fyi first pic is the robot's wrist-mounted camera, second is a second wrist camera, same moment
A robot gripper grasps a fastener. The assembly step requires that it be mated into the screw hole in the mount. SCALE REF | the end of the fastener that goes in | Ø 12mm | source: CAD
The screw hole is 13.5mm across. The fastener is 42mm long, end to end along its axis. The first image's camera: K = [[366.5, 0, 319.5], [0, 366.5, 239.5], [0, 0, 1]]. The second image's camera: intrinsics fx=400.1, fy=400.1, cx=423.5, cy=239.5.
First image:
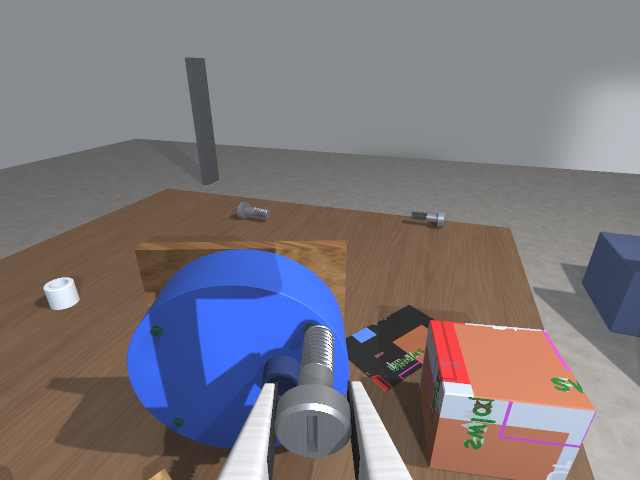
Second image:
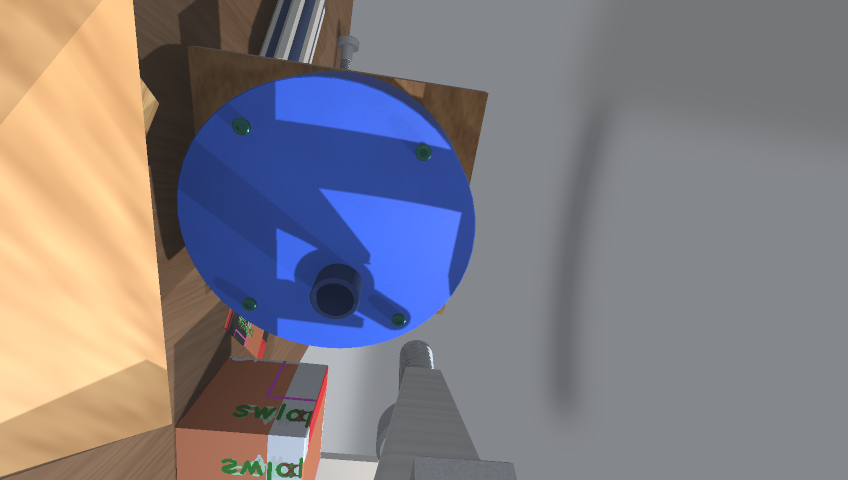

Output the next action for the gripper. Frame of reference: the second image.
Tilt the fastener's tail end 4.3° away from the camera, pivoting on its leading end. Shift the fastener 31.1 mm left and 16.5 mm toward the camera. Then guide it straight in.
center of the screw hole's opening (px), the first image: [281, 387]
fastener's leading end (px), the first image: [319, 336]
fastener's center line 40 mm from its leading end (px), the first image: [312, 426]
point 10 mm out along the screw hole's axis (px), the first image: [279, 406]
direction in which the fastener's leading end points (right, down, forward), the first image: [0.05, -0.43, 0.90]
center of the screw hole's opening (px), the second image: [334, 299]
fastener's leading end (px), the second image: [416, 352]
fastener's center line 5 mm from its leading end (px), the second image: [416, 361]
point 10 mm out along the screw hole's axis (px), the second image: [329, 317]
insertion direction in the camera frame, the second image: [-0.03, -0.43, 0.90]
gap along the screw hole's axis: 3.6 mm
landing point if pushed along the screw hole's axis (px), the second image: [416, 346]
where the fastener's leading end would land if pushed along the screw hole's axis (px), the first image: [319, 330]
